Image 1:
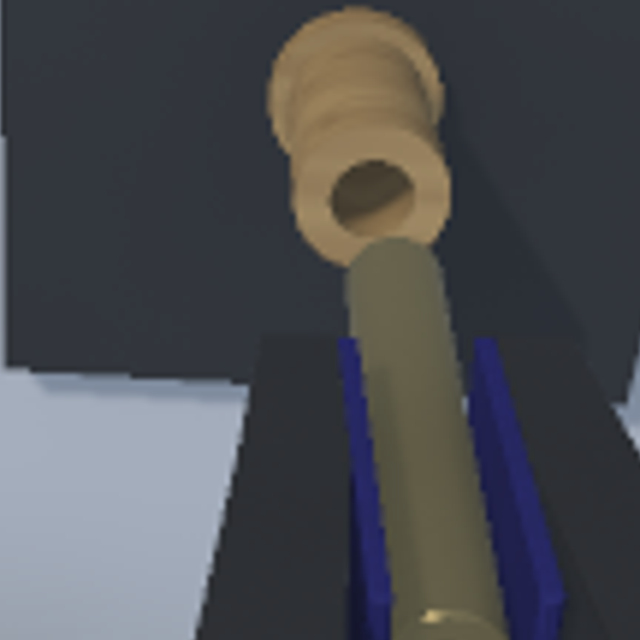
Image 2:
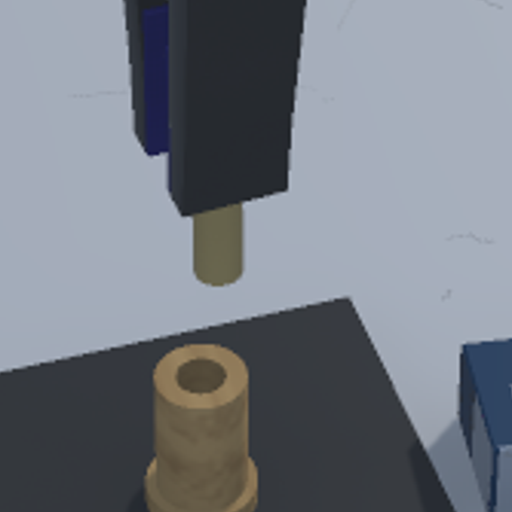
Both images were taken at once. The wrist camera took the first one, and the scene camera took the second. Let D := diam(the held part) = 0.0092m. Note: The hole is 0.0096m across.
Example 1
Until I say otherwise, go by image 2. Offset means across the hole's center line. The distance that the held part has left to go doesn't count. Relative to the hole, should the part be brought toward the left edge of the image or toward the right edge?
It should be brought toward the left edge.
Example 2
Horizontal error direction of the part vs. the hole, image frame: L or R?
R
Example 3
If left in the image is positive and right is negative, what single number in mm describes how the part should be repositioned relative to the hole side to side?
+3.5 mm
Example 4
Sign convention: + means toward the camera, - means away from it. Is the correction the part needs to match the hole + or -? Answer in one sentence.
The correction is +.
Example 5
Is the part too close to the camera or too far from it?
Too far
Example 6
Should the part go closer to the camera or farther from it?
Closer
